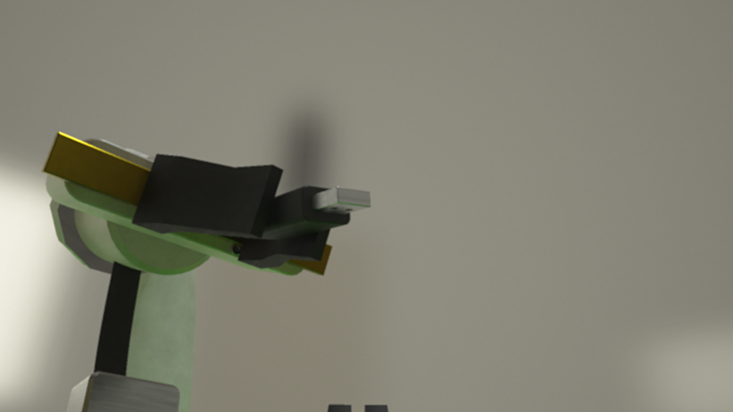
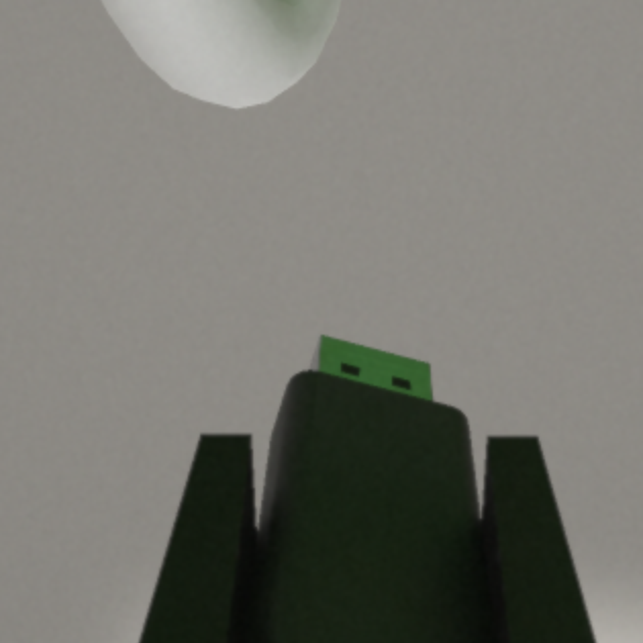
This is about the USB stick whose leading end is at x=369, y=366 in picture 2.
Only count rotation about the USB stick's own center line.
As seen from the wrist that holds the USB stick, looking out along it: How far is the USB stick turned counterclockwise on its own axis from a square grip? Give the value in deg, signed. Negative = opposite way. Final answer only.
-16
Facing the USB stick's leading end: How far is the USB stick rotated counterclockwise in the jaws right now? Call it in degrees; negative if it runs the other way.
16
